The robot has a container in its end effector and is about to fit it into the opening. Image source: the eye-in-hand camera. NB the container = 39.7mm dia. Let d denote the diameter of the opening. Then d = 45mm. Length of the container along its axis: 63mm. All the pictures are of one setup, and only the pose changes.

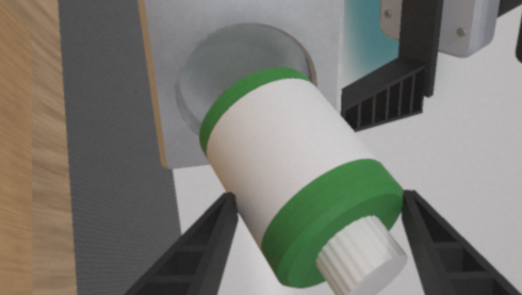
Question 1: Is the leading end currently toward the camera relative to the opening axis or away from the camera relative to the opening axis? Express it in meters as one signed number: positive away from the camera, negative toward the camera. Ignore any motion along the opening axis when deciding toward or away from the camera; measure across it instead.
0.0024
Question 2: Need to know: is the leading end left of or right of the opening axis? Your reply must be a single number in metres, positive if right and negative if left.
0.0006
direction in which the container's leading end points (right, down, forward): [-0.54, -0.61, 0.58]
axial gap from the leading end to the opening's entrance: 0.0127 m

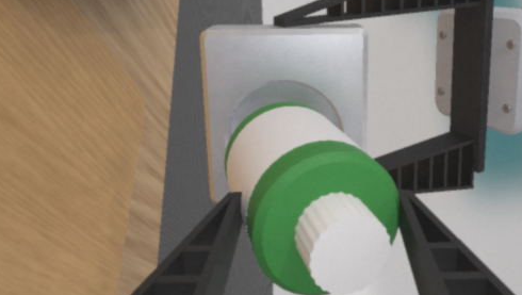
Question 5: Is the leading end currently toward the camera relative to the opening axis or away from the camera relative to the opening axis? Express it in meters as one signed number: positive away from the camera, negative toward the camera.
-0.0033
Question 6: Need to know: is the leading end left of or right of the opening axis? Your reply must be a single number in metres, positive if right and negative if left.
0.0003
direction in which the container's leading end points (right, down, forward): [-0.32, -0.22, 0.92]
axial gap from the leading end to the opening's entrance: 0.0272 m

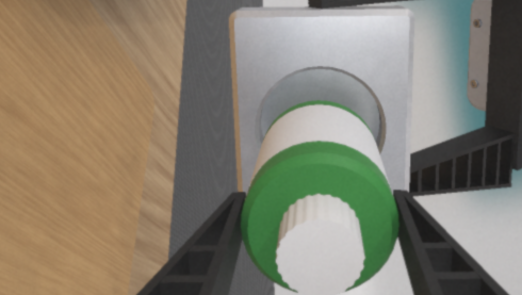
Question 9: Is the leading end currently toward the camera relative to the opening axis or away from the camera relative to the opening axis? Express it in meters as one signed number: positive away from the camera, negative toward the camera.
0.0054
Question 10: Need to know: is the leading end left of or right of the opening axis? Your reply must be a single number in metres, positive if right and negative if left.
-0.0007
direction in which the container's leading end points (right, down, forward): [0.00, -0.23, 0.97]
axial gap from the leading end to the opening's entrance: 0.0088 m

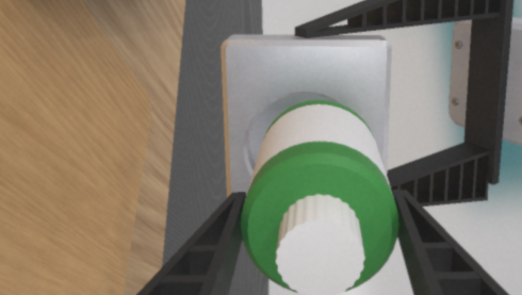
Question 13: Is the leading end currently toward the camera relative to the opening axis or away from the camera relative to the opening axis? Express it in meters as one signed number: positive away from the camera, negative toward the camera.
-0.0073
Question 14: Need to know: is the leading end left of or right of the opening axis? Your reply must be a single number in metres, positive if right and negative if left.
0.0055
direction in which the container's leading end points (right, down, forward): [0.00, -0.23, 0.97]
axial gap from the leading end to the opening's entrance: 0.0214 m
